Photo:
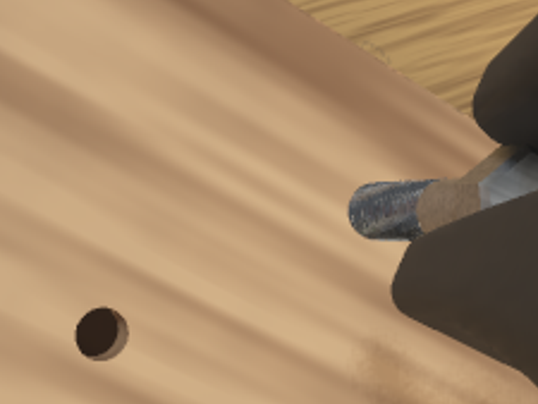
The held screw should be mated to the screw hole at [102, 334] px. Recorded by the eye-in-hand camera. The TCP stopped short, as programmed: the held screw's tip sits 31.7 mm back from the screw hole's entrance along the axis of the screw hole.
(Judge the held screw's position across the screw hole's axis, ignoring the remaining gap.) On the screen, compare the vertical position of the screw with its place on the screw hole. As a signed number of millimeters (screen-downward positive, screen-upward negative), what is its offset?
-16.3 mm

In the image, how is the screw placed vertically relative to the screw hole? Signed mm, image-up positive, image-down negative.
+16.3 mm

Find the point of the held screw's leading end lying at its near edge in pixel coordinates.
(347, 205)

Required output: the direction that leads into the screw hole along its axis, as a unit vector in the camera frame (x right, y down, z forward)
[-0.47, -0.04, 0.88]

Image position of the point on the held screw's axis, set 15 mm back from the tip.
(447, 210)

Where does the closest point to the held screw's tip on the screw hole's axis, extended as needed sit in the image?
(209, 377)

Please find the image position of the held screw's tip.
(373, 211)

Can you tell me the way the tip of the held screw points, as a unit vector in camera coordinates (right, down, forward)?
[-0.40, 0.00, 0.91]

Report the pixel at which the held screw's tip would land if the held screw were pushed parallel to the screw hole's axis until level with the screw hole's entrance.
(240, 201)

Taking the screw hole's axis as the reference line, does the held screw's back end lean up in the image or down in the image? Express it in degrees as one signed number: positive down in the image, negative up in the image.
-1

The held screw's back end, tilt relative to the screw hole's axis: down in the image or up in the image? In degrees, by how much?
Up, 1 degree

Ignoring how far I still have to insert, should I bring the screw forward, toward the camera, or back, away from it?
I should bring it forward.

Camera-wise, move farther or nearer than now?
Nearer

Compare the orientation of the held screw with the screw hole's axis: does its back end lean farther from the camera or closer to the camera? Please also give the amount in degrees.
Closer, 5 degrees

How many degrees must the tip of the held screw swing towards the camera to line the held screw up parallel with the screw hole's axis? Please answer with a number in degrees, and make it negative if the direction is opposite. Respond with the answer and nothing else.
5

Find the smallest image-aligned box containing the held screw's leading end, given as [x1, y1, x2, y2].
[347, 183, 399, 239]
